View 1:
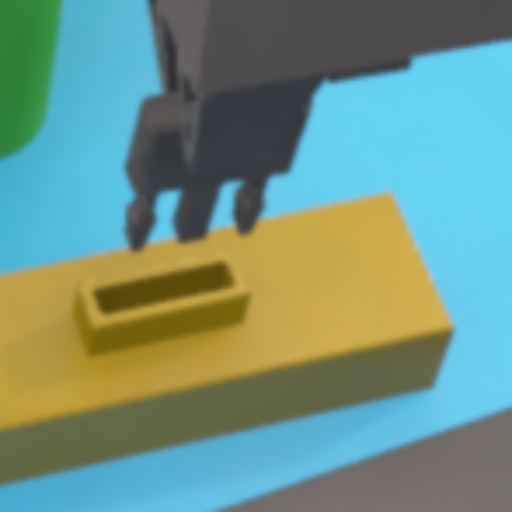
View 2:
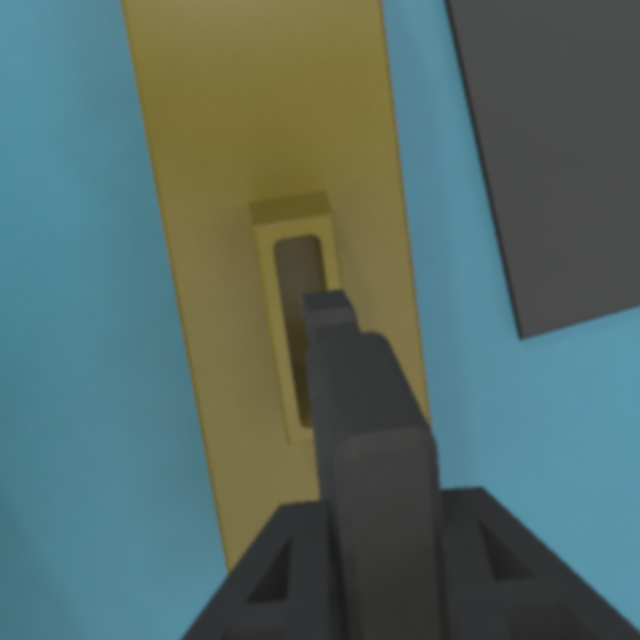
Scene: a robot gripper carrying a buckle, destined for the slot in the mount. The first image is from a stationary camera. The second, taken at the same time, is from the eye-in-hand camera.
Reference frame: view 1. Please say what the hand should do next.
Swing the buckle's rear end 3 degrees left, pivoting on its leading end. Roll it 3 degrees counterclockwise, as seen from its rear end. Shift the buckle 2.1 mm left. Then guide it straight in.
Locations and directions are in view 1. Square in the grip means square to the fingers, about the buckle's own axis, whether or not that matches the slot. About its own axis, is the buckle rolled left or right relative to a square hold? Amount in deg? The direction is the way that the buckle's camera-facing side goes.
0 degrees
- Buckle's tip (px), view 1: (187, 232)
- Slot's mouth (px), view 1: (164, 288)
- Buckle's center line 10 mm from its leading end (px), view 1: (197, 202)
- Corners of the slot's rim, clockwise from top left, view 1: (90, 289), (226, 259), (237, 286), (101, 316)
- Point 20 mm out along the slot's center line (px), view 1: (176, 229)
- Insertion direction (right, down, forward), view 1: [-0.01, 0.59, 0.81]
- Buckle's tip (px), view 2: (331, 388)
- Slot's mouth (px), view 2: (310, 334)
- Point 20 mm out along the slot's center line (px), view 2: (325, 405)
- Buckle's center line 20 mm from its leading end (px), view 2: (358, 474)
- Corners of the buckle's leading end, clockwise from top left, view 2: (300, 293), (344, 288), (361, 477), (319, 483)
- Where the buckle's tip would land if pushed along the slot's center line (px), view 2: (315, 319)
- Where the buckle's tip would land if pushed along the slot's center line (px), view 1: (175, 290)
